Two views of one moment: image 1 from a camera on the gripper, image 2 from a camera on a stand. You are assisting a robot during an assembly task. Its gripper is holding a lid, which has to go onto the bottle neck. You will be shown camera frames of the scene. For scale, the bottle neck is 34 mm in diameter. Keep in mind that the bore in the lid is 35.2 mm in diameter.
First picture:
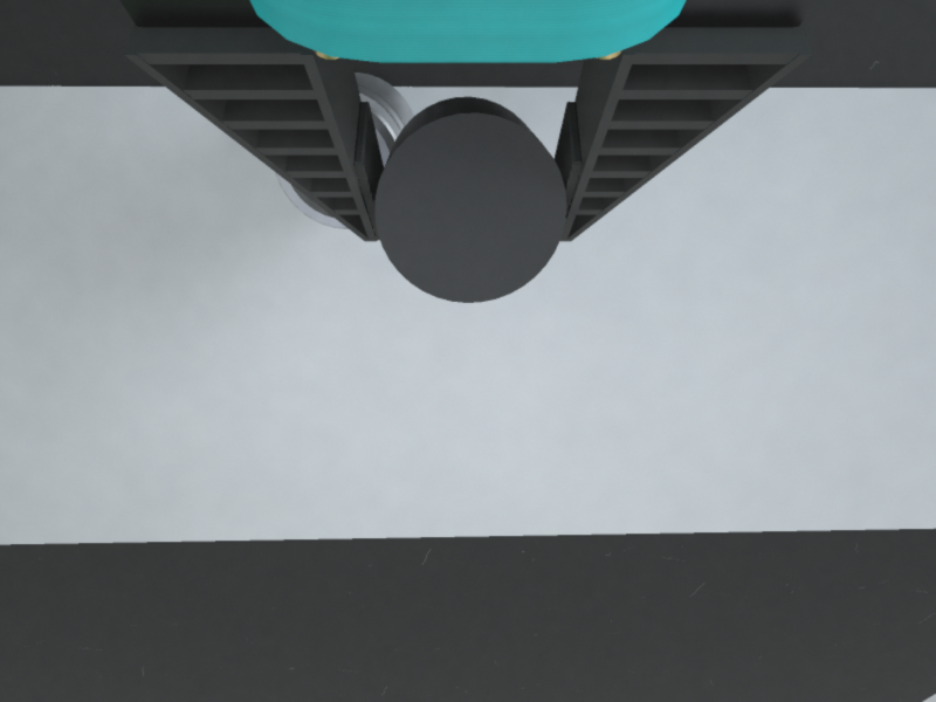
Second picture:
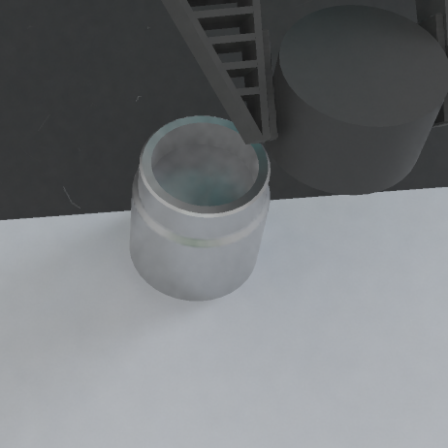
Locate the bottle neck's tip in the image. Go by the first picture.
[338, 166]
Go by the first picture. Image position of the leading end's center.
[465, 184]
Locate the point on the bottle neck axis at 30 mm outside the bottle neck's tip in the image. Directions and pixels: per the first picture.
[310, 200]
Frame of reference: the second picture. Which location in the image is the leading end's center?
[339, 134]
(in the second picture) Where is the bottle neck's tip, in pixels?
[204, 163]
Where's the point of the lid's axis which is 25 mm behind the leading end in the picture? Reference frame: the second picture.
[364, 63]
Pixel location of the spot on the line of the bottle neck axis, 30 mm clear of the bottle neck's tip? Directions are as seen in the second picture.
[215, 83]
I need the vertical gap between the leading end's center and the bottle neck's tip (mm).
10.1 mm
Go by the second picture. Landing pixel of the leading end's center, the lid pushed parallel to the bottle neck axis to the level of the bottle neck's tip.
[332, 159]
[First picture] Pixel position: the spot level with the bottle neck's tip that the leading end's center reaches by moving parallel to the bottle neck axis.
[465, 174]
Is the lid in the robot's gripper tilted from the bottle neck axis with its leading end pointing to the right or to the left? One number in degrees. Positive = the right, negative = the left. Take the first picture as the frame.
-1
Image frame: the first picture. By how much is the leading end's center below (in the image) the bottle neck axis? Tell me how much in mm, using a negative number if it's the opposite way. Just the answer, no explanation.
2.1
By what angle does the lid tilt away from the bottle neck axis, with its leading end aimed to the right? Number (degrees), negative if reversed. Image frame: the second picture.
-1
